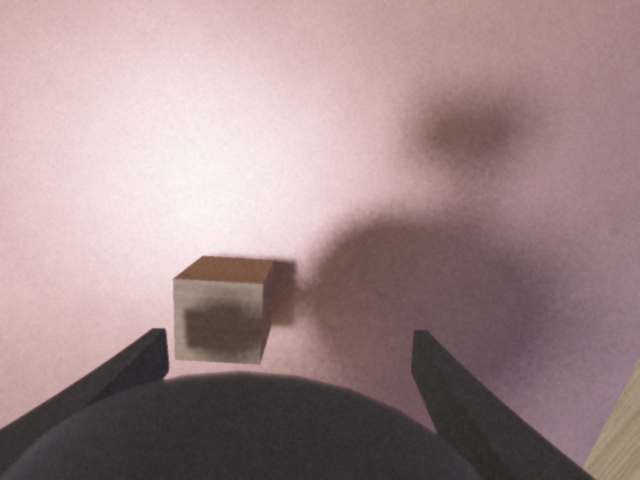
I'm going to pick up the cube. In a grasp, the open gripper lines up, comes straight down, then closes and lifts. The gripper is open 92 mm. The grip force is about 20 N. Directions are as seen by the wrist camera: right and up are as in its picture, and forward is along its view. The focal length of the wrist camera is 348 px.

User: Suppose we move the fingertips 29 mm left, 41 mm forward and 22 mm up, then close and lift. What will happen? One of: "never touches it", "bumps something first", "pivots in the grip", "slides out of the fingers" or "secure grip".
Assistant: secure grip

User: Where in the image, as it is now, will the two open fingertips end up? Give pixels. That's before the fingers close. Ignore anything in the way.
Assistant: (146, 277) and (332, 279)

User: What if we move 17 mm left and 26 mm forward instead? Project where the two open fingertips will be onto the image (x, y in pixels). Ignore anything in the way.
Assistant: (155, 330) and (359, 332)

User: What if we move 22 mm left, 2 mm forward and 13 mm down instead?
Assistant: (112, 382) and (353, 383)
